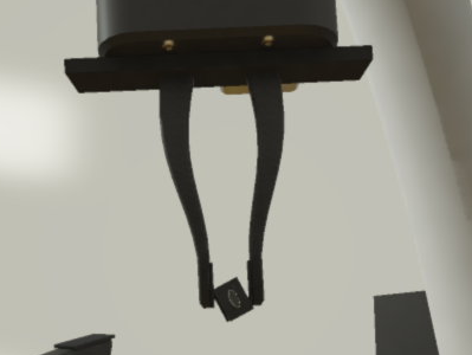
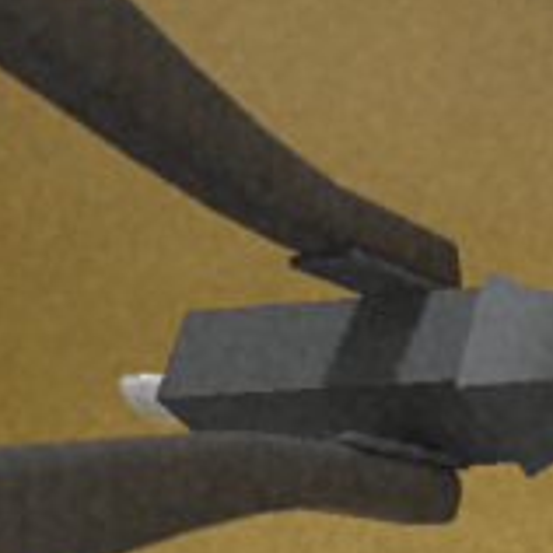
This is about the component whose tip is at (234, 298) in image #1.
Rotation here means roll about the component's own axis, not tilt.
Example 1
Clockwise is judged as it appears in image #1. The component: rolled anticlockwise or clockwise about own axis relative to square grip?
anticlockwise
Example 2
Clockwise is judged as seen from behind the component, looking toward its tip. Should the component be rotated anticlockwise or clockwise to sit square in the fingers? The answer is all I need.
anticlockwise
